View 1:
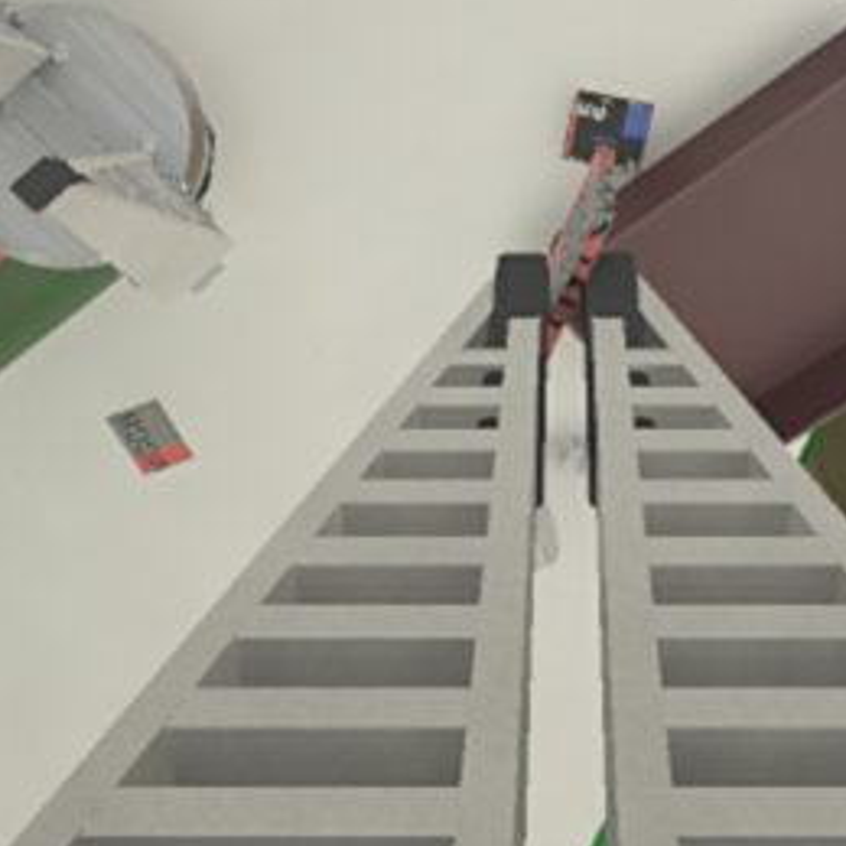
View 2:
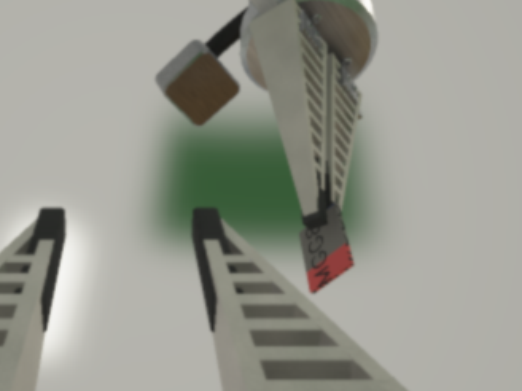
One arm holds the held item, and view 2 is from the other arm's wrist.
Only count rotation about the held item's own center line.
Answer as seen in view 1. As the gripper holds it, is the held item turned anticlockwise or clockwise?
Clockwise
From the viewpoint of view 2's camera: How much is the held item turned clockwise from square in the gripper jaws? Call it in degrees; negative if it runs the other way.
-22
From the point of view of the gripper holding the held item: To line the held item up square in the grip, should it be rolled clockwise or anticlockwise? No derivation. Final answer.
Anticlockwise
